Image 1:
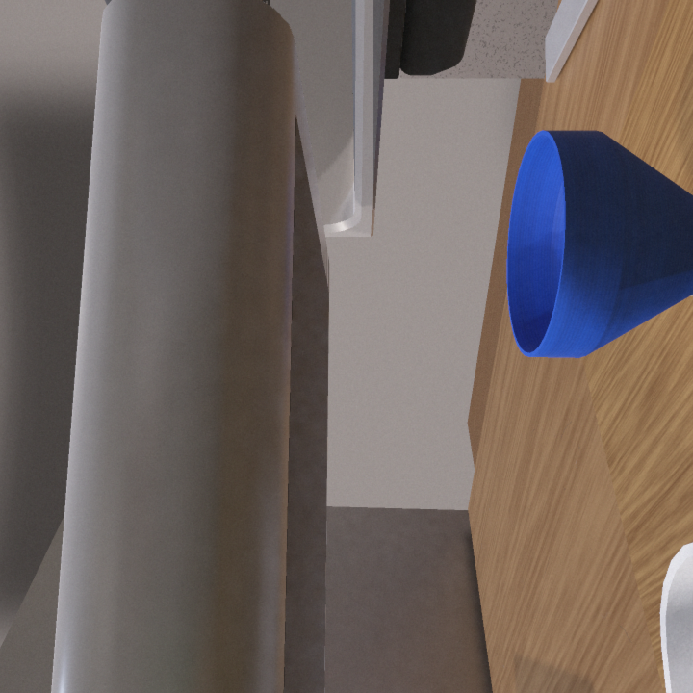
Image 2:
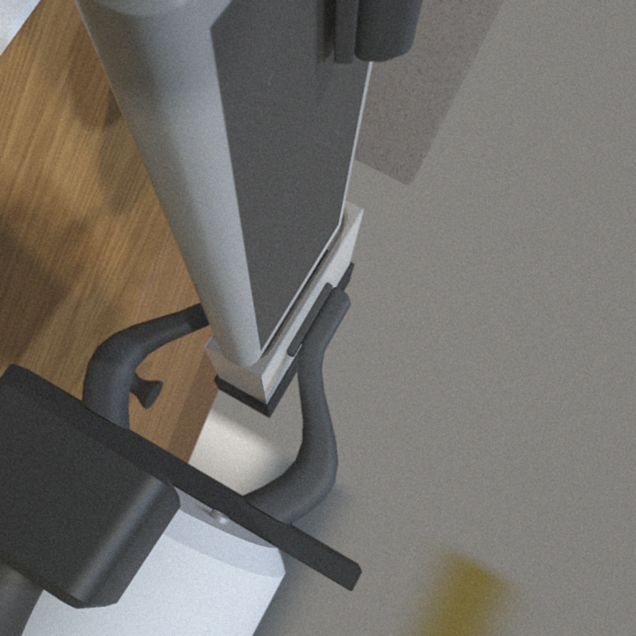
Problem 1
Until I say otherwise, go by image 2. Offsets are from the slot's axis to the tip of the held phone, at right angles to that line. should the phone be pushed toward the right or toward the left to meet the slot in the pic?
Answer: toward the right
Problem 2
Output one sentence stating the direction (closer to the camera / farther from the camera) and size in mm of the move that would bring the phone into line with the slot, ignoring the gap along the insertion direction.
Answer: Move it 6 mm farther from the camera.
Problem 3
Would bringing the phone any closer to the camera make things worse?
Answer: Yes
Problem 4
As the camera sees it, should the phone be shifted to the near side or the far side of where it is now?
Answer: the far side
